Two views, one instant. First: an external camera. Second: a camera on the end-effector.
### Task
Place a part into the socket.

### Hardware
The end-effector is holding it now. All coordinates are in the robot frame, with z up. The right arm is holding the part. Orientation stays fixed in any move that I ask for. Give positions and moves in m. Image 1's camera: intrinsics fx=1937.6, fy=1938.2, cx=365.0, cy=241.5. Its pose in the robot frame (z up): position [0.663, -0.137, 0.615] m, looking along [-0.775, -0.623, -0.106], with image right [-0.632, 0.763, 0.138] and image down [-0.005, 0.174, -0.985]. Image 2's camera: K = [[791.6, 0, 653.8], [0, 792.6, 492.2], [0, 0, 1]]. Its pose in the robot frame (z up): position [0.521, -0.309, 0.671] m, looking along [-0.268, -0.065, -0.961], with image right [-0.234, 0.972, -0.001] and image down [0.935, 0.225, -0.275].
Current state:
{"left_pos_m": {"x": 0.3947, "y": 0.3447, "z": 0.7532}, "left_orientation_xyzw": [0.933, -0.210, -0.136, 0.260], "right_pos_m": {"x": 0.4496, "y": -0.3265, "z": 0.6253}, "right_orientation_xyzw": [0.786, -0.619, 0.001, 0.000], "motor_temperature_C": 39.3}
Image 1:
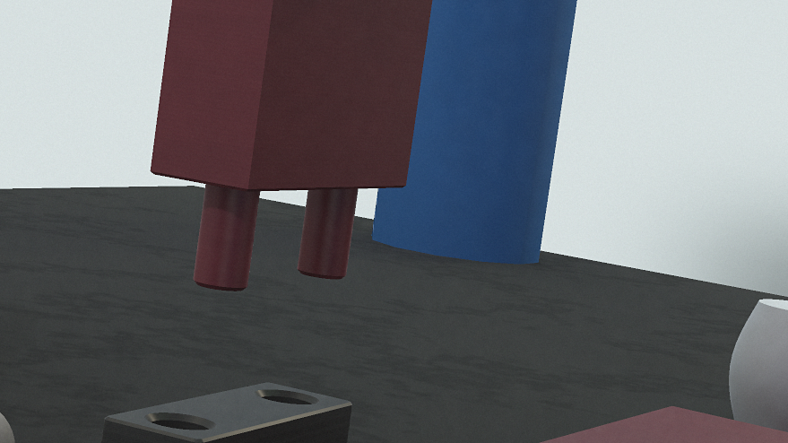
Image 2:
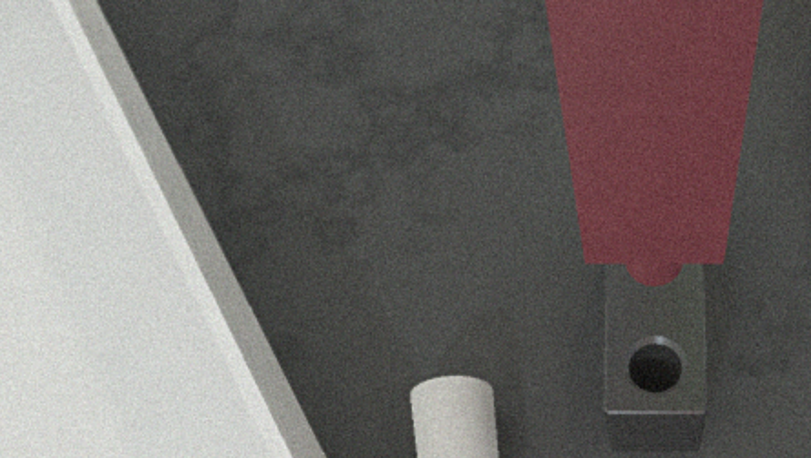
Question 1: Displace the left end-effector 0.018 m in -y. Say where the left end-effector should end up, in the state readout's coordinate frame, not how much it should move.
{"x": 0.3947, "y": 0.3267, "z": 0.7532}

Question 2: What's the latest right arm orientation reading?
[0.786, -0.619, 0.001, 0.000]
